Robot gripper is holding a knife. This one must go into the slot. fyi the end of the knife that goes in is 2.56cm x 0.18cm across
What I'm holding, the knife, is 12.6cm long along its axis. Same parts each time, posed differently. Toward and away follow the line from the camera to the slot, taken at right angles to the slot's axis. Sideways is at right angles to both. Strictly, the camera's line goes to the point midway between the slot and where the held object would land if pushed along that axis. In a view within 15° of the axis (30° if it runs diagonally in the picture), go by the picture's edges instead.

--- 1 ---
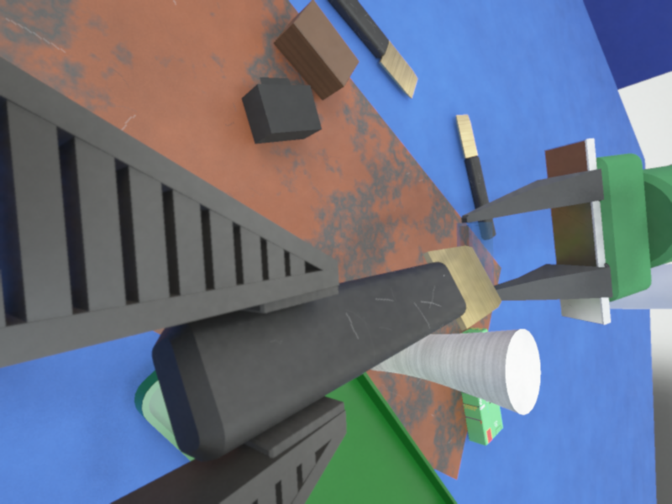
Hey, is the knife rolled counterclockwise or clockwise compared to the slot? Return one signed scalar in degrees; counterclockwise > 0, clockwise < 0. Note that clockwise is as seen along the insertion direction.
26.6
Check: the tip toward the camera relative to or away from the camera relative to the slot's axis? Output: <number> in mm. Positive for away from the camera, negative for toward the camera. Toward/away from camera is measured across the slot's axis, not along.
-5.7
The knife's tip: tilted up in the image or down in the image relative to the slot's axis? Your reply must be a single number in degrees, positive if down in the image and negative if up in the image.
0.0
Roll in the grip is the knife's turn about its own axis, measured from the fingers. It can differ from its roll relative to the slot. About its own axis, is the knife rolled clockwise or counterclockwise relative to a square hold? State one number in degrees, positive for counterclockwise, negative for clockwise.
26.6
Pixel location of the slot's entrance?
(465, 259)
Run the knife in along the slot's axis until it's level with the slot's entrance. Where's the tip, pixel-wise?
(485, 274)
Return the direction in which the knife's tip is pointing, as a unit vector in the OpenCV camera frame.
[0.62, -0.07, 0.78]

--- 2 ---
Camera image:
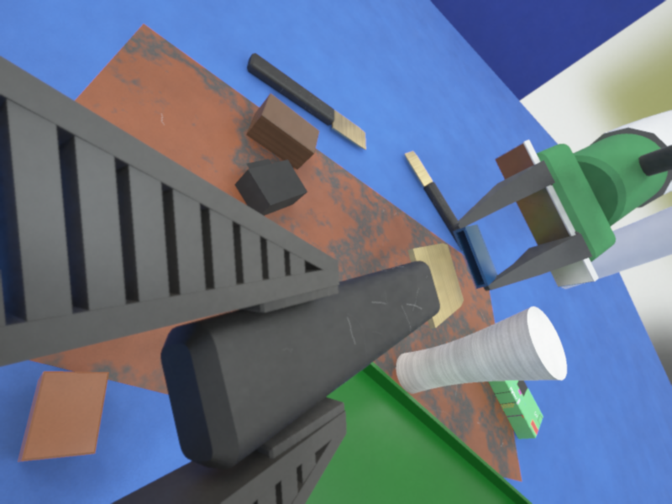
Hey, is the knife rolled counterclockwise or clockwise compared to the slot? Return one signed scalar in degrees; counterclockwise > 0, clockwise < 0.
-4.4
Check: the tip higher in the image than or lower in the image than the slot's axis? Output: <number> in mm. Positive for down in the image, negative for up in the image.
2.4
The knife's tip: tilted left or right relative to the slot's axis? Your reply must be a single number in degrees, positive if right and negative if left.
-0.5
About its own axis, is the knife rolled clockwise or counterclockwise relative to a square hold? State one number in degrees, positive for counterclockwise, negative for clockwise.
14.0
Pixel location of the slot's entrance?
(470, 258)
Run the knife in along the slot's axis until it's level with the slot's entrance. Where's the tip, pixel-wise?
(470, 263)
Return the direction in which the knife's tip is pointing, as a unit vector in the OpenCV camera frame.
[0.53, -0.07, 0.85]

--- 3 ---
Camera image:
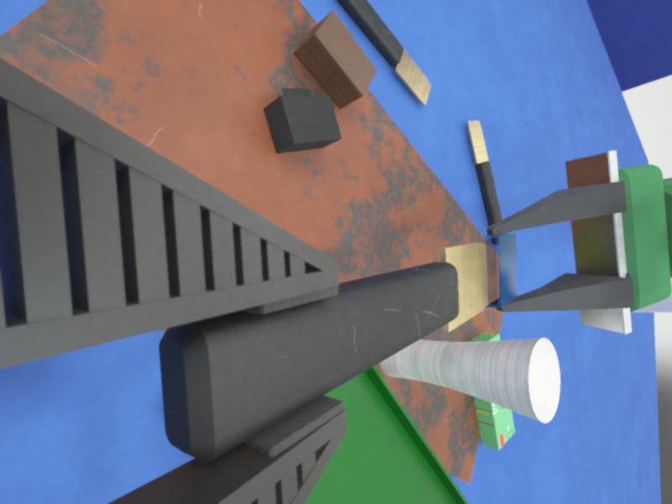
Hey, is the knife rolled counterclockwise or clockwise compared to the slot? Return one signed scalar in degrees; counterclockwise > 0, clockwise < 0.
0.0
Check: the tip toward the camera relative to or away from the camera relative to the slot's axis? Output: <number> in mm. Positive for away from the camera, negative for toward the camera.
0.0
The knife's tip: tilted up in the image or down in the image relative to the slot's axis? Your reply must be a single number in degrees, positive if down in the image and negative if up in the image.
0.0
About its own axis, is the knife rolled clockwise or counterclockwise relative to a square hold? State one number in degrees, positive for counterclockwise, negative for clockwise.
0.0
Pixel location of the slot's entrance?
(492, 271)
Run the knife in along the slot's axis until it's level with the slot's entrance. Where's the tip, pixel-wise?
(492, 271)
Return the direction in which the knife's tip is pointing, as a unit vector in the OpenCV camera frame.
[0.62, -0.07, 0.78]

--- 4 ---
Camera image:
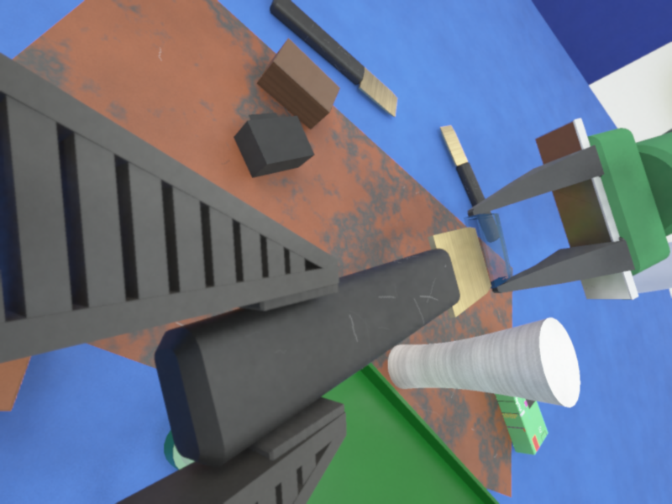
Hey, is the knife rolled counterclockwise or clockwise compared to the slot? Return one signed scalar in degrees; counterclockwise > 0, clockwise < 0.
2.0
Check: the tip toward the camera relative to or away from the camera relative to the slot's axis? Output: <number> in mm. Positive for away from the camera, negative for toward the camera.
-1.1
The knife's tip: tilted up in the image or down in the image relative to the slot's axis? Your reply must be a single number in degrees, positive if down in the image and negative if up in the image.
-2.2
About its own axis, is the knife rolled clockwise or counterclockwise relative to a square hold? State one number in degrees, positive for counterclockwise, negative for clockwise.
12.2
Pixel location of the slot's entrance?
(479, 252)
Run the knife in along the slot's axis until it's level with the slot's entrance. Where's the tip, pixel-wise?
(483, 256)
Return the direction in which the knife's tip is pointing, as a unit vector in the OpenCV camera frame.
[0.61, -0.13, 0.78]

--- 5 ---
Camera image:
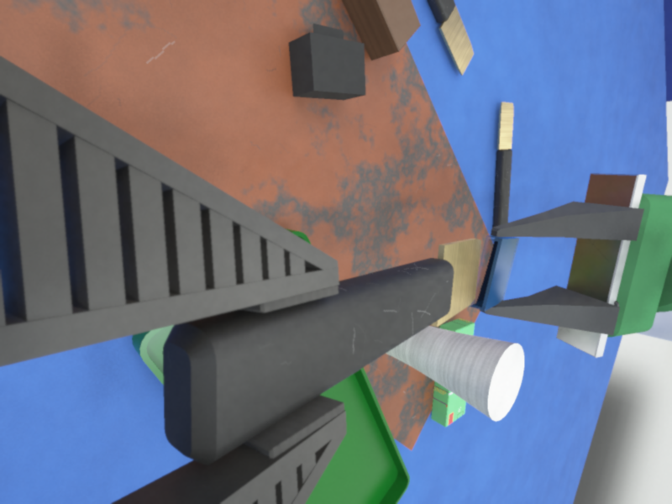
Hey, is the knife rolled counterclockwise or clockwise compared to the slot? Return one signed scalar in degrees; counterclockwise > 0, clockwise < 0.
6.5
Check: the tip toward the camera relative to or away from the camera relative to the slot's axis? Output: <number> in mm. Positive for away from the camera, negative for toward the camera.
1.5
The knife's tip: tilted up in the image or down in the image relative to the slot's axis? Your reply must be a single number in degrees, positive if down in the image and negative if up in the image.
-2.9
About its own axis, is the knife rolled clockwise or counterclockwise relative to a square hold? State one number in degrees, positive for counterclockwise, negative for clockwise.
-8.0
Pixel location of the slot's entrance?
(485, 273)
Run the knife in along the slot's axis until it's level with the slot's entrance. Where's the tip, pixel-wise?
(479, 268)
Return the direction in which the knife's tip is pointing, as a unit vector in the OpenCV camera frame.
[0.60, -0.09, 0.80]

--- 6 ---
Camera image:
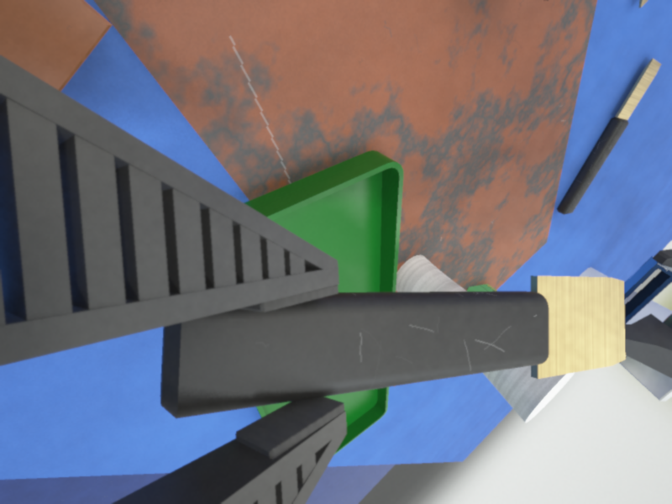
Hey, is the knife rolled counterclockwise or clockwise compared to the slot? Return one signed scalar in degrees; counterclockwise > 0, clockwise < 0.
40.0
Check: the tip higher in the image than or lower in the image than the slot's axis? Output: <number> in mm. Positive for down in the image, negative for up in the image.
2.9
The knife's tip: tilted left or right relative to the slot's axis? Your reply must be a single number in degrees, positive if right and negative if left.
24.8
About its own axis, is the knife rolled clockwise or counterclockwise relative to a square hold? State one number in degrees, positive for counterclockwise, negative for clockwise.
3.2
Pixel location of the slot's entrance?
(629, 304)
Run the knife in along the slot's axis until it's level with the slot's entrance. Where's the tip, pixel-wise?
(623, 312)
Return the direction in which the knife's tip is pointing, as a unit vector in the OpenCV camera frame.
[0.89, 0.04, 0.45]

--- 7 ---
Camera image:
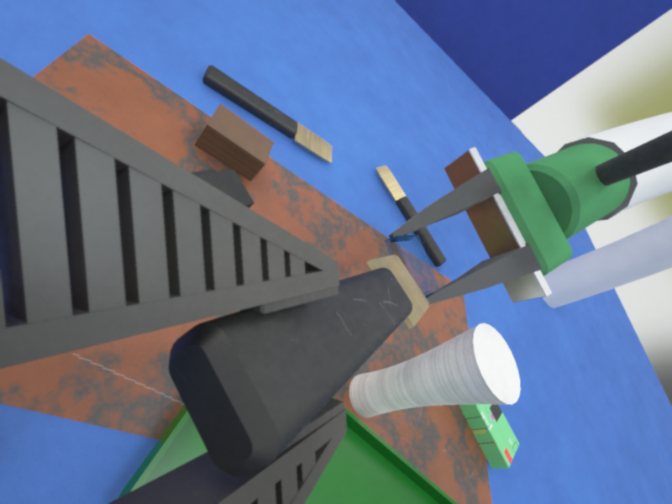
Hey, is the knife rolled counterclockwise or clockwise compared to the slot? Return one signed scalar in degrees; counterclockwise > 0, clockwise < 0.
12.0
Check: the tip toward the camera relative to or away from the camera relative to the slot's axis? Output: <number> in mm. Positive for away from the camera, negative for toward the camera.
-4.4
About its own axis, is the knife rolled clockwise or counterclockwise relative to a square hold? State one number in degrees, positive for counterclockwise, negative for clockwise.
31.7
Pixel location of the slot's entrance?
(401, 269)
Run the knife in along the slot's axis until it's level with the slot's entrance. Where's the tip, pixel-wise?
(414, 279)
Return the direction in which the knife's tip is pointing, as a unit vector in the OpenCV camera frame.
[0.37, -0.04, 0.93]

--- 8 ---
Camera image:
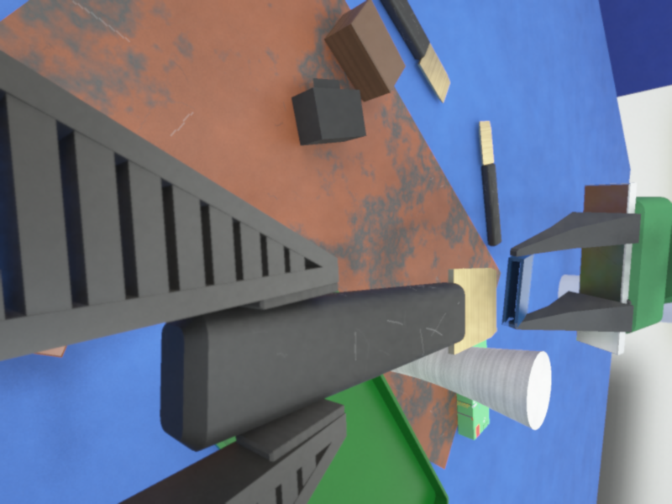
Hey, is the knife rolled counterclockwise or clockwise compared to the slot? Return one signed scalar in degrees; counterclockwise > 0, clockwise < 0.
6.8
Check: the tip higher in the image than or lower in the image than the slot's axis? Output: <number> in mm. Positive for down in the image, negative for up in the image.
0.0
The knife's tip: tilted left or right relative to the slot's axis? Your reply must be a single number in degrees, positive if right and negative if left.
5.3
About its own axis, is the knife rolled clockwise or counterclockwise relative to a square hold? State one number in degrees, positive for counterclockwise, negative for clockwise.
0.2
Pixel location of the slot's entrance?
(512, 292)
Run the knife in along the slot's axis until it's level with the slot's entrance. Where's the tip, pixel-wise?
(505, 292)
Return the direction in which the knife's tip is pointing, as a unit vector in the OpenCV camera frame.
[0.65, 0.02, 0.76]
